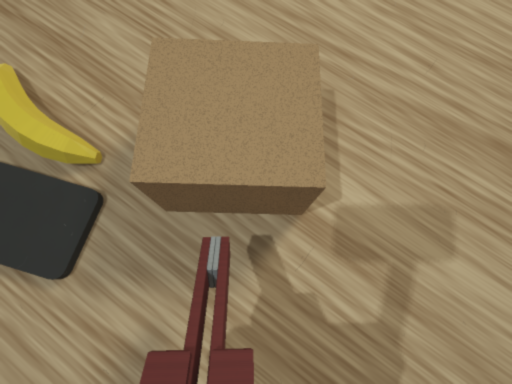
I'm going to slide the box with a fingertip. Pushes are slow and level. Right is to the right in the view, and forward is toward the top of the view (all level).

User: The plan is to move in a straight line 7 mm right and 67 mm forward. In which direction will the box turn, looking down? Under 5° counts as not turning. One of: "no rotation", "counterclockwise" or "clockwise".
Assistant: no rotation
